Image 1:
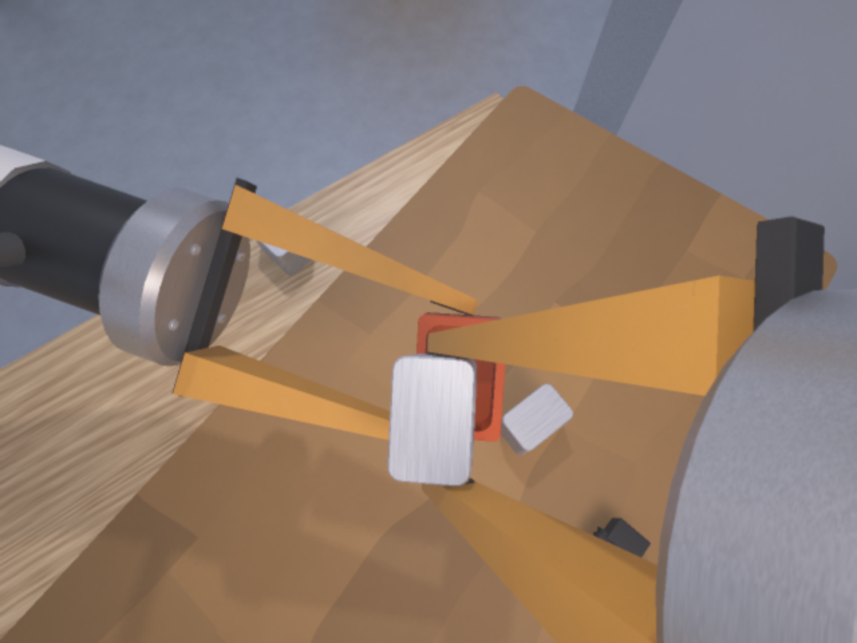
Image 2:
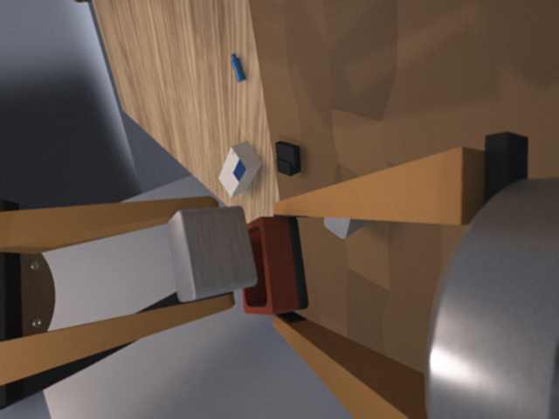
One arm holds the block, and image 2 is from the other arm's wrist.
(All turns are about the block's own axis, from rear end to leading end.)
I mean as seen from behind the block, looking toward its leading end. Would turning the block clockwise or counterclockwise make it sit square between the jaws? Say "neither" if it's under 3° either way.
neither
